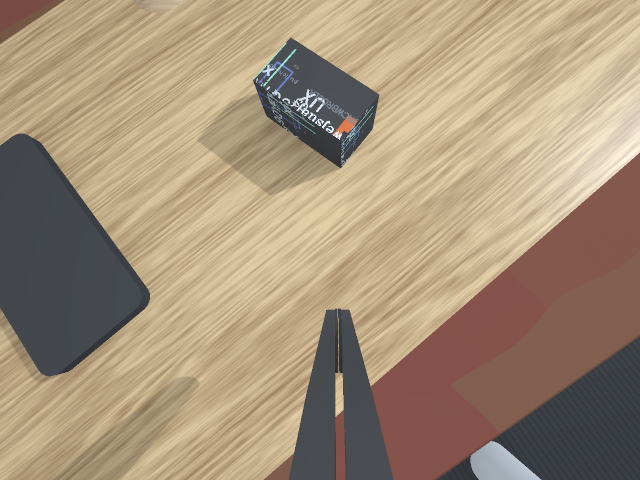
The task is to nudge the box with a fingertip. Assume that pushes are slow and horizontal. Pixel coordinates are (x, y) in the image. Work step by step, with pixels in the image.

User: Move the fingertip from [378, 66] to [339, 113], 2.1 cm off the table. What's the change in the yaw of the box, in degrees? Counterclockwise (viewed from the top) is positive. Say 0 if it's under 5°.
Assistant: Center of mass: [317, 106]
Looking along the push, its line passes 1.5 cm left of the center of mass.
Pushing on the left turns it clockwise.
Answer: -40
